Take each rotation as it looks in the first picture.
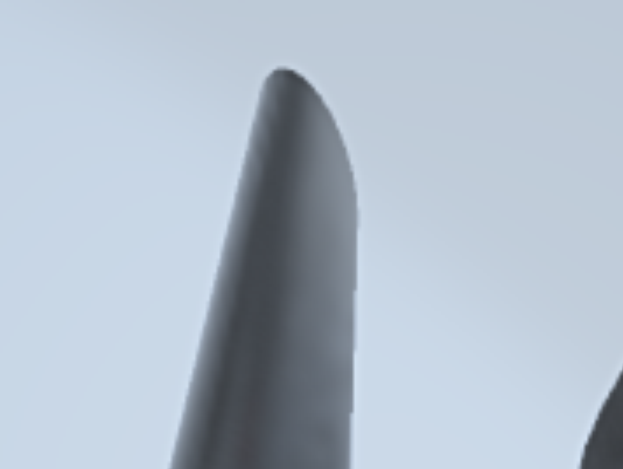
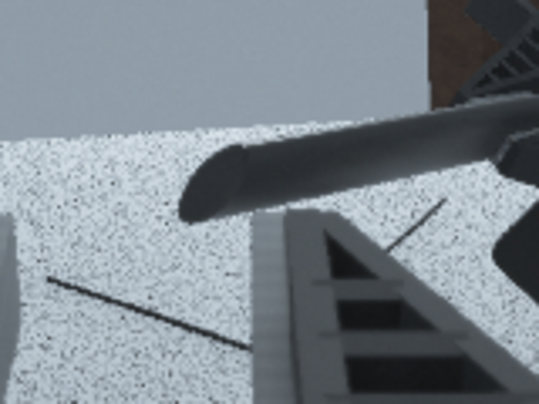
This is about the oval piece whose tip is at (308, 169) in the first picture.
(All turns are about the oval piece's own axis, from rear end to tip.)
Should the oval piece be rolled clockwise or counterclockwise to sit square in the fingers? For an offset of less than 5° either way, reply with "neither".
Clockwise
